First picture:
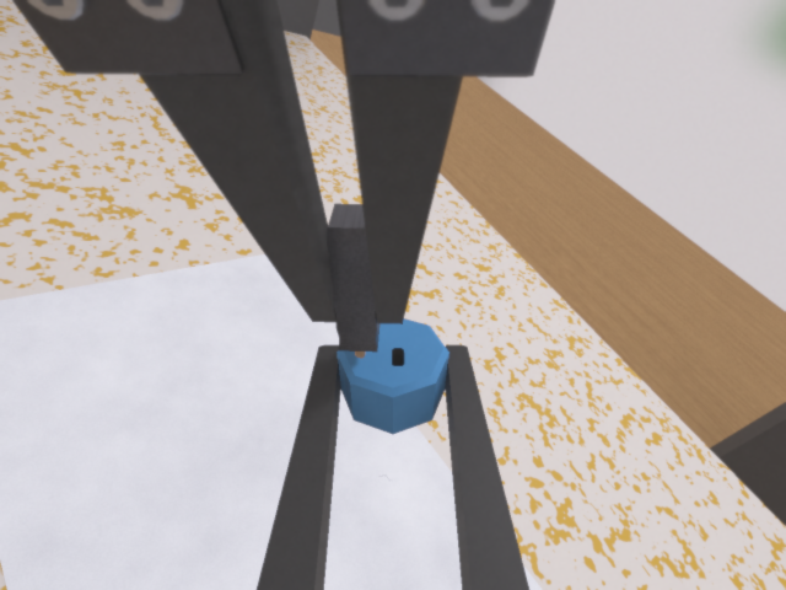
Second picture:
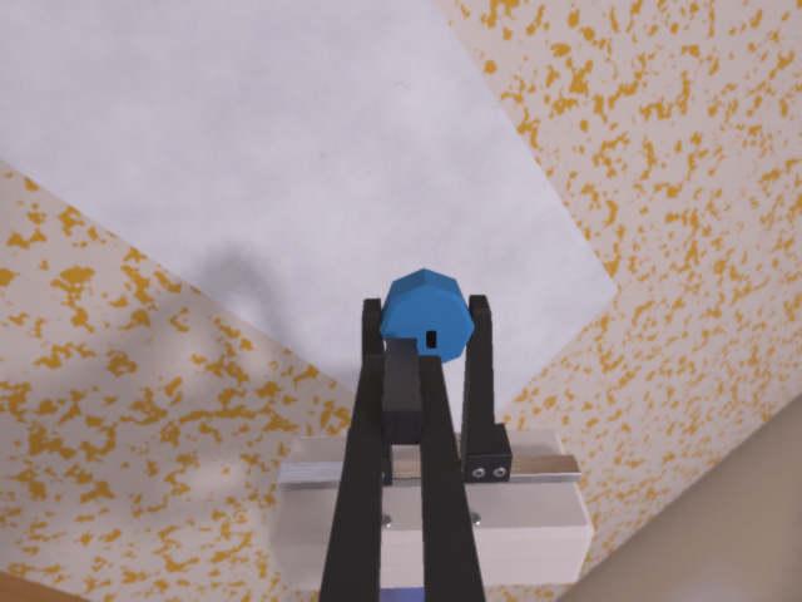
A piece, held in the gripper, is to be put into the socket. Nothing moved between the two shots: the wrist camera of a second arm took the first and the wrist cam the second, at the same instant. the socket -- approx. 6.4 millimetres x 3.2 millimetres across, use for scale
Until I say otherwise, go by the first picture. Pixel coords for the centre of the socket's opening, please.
(398, 357)
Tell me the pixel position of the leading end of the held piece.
(361, 351)
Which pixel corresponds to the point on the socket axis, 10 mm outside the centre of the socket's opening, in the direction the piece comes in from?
(398, 327)
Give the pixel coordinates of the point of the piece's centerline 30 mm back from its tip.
(354, 249)
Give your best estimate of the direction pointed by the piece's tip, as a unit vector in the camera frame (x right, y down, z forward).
[0.00, 0.78, 0.63]
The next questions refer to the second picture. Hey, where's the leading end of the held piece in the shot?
(401, 344)
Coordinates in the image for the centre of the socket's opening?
(431, 339)
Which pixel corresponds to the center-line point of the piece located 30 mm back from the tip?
(401, 406)
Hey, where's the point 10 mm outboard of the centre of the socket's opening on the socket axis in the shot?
(433, 356)
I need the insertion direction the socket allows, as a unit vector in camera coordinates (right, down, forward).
[0.00, -0.39, 0.92]
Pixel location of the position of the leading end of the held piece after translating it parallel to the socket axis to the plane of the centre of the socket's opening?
(401, 341)
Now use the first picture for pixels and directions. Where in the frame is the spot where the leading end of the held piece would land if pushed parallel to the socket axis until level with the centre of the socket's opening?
(361, 357)
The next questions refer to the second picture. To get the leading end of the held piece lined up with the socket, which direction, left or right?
Right
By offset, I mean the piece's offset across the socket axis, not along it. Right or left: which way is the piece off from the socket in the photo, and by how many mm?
Left, 9 mm
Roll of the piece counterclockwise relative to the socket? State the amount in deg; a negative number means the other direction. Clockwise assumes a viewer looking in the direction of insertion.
-2
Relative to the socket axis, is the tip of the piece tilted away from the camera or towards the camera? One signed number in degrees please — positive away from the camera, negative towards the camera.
-1
